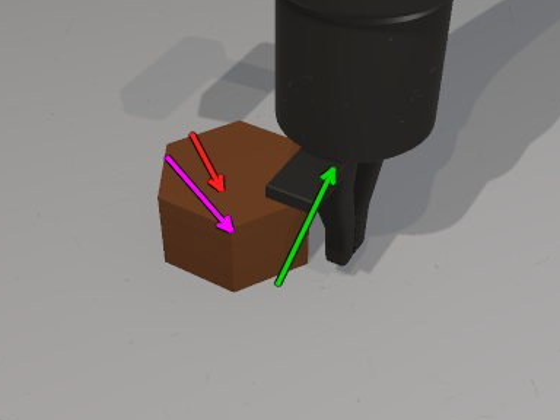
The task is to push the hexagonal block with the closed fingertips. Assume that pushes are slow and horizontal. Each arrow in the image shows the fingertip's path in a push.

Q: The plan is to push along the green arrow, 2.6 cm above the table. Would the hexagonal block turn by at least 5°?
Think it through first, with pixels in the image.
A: The push goes from (277, 284) to (333, 169).
In the image, it goes mostly up.
The center of mass is at (236, 203). Projected to the push's height, it's at (236, 190).
The push's line passes right of the center of mass.
Pushing up, right of the center of mass, turns it counterclockwise.
Answer: Yes.
